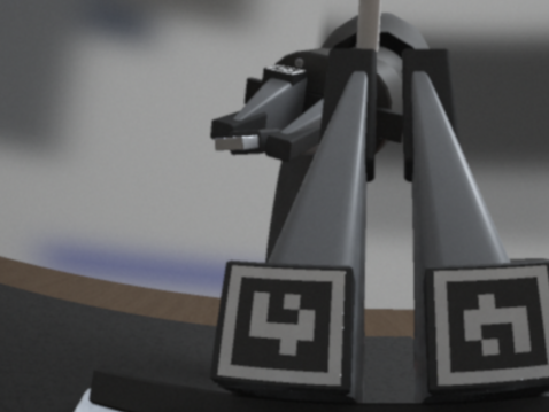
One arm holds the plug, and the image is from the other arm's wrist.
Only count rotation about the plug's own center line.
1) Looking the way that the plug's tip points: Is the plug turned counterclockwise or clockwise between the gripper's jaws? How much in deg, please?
Clockwise, 17°

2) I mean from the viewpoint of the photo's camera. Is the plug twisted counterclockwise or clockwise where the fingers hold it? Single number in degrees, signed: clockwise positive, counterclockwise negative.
-17
